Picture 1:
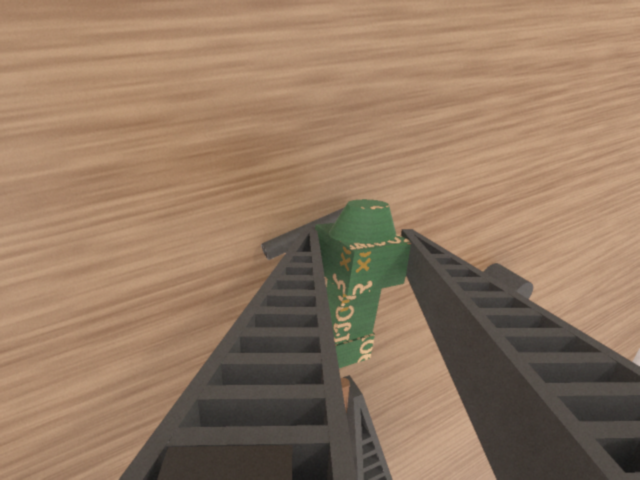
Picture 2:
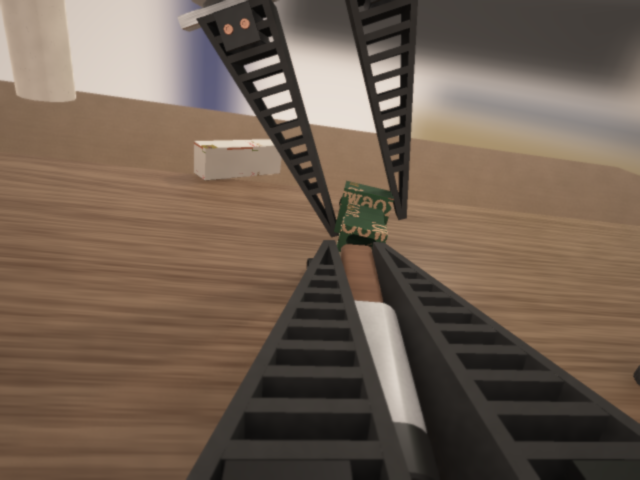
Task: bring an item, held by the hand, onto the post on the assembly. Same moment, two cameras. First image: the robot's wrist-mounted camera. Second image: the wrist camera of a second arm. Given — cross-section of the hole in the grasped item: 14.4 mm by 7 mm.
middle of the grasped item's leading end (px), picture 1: [342, 355]
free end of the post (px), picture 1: [335, 384]
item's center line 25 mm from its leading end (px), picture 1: [350, 306]
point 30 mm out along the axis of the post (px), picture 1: [339, 329]
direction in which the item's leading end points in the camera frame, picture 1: [-0.12, 0.92, 0.37]
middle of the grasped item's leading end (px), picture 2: [361, 243]
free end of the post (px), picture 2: [356, 251]
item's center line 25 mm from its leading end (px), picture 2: [362, 225]
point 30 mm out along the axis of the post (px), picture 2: [353, 227]
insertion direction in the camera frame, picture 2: [-0.04, 0.37, -0.93]
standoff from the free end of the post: 14.2 mm
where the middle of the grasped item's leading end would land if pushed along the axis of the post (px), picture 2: [363, 255]
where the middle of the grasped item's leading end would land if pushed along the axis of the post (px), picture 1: [340, 380]

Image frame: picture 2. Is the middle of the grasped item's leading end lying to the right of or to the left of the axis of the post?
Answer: right

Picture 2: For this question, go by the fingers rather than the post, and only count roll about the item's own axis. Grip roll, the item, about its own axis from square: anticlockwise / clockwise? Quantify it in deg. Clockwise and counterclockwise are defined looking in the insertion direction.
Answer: 28 degrees anticlockwise

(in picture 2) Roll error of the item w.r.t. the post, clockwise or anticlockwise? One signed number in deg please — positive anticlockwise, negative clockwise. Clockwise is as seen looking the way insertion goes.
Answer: 8

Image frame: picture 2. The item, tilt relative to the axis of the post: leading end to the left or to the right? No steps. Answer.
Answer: left

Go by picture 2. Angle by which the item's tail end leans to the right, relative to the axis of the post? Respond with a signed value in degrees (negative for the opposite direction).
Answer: 5

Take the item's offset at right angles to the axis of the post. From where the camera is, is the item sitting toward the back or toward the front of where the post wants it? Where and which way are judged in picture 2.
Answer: back

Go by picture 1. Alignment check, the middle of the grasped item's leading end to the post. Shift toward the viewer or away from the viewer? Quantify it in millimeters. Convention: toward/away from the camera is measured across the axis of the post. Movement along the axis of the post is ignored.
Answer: 3.0 mm toward

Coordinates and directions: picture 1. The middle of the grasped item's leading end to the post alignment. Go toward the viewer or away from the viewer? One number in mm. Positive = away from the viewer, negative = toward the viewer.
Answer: -3.0
